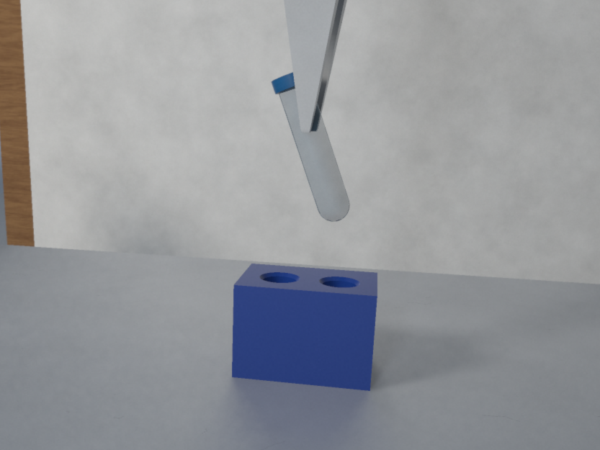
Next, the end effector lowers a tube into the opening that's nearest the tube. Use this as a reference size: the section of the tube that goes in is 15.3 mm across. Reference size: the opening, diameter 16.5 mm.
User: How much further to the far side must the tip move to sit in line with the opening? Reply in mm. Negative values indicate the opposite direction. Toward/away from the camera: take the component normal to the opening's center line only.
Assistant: -1

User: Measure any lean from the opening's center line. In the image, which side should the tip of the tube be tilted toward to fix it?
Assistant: Left

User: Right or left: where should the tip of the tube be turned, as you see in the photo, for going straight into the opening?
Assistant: left

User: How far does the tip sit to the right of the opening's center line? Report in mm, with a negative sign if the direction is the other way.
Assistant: -2

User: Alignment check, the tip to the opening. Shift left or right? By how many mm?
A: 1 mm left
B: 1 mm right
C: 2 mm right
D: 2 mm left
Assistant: C

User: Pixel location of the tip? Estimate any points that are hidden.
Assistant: (338, 220)

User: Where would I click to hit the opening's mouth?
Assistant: (339, 281)

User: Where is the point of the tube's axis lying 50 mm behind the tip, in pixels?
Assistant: (304, 117)

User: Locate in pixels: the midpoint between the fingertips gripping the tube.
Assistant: (309, 131)

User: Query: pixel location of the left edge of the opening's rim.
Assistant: (322, 280)

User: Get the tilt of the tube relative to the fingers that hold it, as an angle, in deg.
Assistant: 21 deg

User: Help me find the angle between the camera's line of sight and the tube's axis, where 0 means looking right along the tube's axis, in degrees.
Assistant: 81 deg

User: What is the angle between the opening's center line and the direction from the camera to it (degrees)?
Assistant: 75 deg

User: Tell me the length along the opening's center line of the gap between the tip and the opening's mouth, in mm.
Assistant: 30 mm

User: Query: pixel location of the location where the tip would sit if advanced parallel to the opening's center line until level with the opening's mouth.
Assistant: (334, 281)
